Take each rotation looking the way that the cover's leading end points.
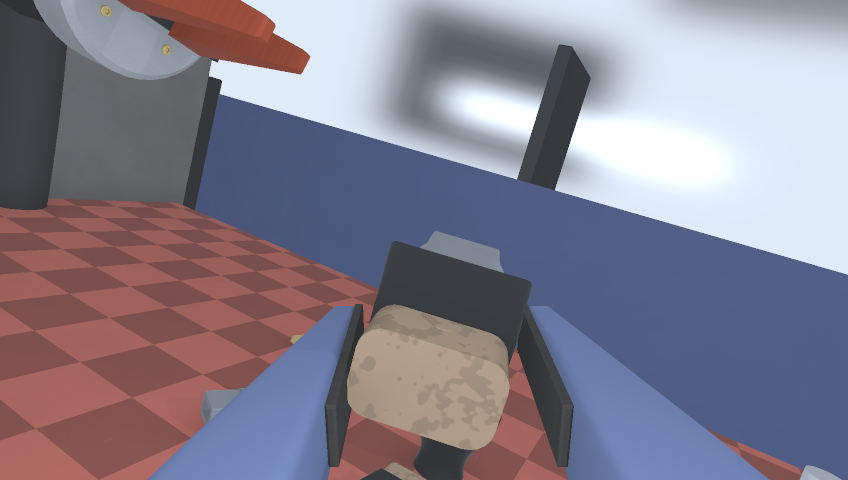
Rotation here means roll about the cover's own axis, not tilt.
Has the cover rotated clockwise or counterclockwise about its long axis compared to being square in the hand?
clockwise

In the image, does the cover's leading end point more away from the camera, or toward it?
away

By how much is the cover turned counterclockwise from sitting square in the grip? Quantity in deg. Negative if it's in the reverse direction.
-15.2
